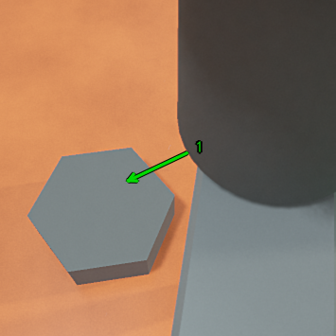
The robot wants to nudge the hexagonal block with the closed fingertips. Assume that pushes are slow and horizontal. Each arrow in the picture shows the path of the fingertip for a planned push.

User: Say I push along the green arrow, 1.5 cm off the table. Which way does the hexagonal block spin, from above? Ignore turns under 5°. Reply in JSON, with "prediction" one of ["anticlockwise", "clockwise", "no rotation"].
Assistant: {"prediction": "anticlockwise"}
